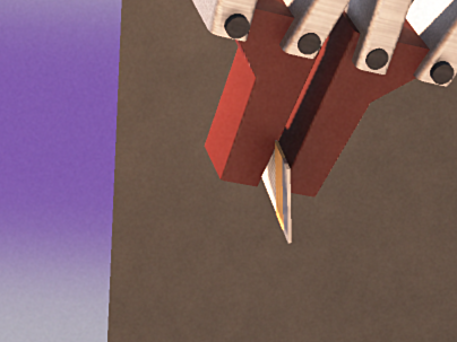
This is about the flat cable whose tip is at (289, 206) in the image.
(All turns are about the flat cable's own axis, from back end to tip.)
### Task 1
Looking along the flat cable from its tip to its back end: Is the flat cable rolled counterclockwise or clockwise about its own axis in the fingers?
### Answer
Counterclockwise
